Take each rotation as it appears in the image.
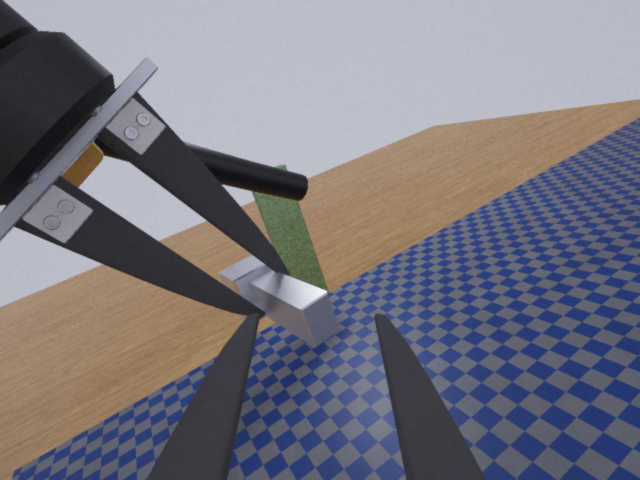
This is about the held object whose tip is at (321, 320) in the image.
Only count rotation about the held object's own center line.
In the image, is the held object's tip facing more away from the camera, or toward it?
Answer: toward

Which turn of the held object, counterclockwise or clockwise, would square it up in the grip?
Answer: counterclockwise

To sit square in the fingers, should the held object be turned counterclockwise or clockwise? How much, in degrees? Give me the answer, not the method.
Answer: counterclockwise, 29°
